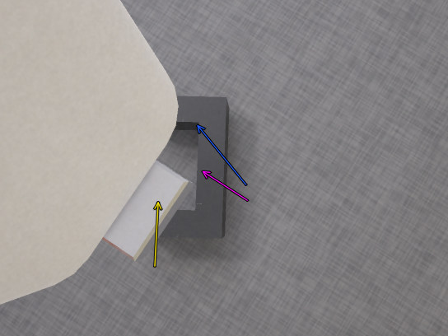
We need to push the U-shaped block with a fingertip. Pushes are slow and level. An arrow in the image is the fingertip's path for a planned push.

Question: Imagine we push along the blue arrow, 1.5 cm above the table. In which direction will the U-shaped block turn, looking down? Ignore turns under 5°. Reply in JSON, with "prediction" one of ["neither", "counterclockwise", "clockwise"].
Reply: {"prediction": "counterclockwise"}

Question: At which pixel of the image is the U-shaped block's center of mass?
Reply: [195, 167]

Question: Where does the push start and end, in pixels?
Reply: From [246, 184] to [197, 125]
